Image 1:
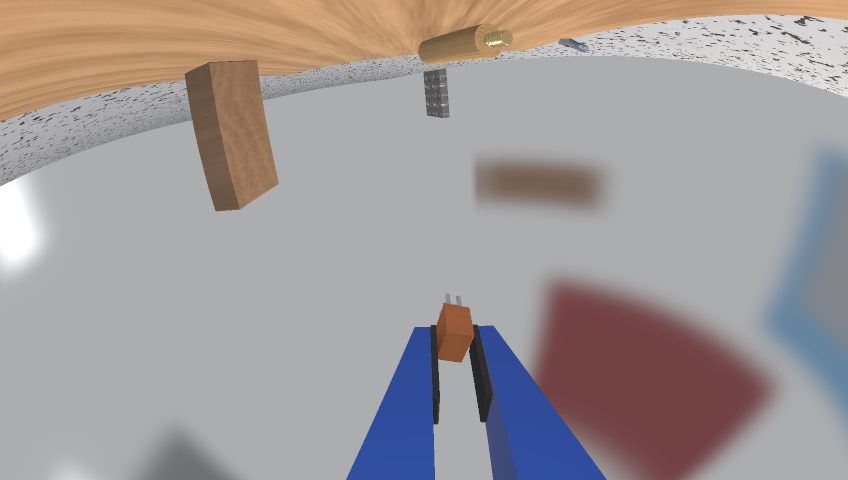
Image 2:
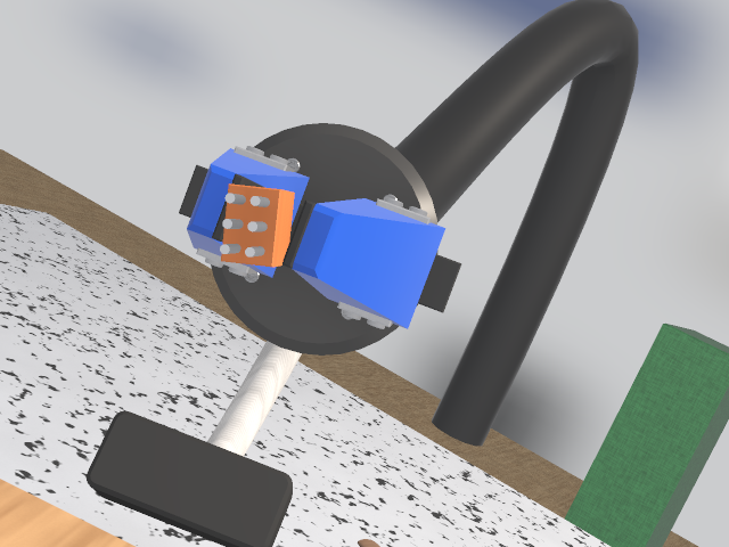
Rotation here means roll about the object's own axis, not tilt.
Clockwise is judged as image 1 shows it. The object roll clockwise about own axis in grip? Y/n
yes

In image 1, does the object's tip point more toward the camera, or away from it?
away

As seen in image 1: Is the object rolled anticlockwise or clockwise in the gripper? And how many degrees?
clockwise, 14°

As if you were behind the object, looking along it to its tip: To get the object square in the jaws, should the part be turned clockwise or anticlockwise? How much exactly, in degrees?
anticlockwise, 14°

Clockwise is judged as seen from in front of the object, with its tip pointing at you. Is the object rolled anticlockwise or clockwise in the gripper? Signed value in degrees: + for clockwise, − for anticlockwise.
-14
